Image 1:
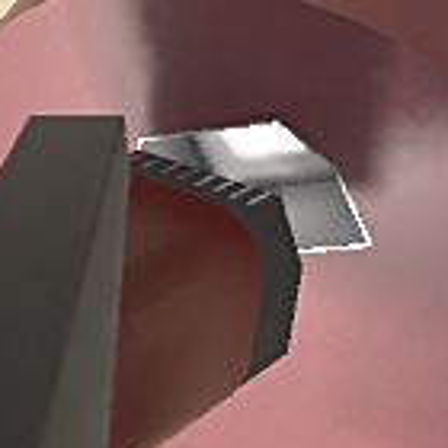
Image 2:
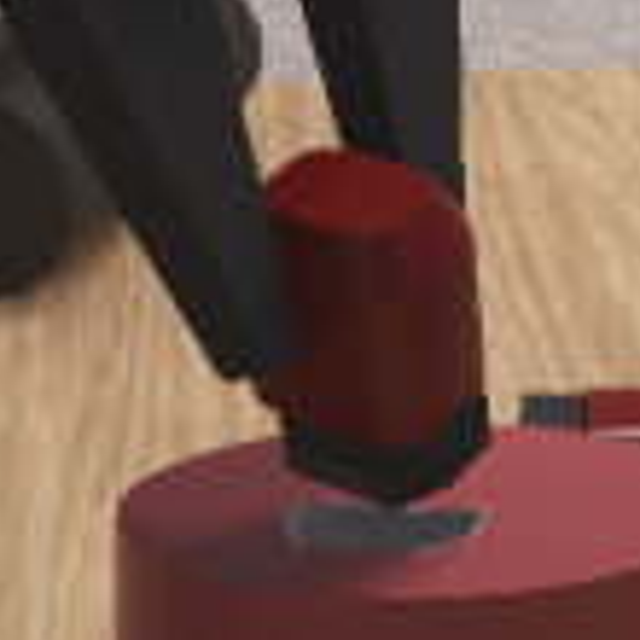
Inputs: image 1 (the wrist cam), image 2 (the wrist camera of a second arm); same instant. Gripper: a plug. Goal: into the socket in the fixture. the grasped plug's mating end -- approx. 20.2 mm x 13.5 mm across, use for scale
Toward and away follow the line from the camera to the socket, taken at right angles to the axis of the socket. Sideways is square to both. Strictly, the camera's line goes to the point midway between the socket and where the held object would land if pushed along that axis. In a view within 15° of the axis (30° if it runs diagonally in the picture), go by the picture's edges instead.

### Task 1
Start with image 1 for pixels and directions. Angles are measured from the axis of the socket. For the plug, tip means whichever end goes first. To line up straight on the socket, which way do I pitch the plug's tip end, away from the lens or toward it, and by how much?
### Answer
Toward the lens, 19°
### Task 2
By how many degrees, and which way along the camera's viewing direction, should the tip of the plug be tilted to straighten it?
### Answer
19° toward the camera
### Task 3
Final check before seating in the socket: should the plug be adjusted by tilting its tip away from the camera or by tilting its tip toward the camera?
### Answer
It should be adjusted by tilting its tip 19° toward the camera.
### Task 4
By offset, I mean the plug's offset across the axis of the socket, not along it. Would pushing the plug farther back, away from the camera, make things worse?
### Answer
No
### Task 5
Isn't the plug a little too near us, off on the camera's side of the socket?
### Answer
Yes
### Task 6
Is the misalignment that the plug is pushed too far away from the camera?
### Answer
No
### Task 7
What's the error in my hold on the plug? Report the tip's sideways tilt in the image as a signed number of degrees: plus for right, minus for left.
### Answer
18°
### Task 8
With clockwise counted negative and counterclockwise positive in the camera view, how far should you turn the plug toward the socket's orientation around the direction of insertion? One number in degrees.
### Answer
+23°
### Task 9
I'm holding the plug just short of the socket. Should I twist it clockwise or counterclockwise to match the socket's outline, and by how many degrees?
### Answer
Counterclockwise, 23 degrees.
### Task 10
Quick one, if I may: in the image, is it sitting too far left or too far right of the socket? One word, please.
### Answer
left
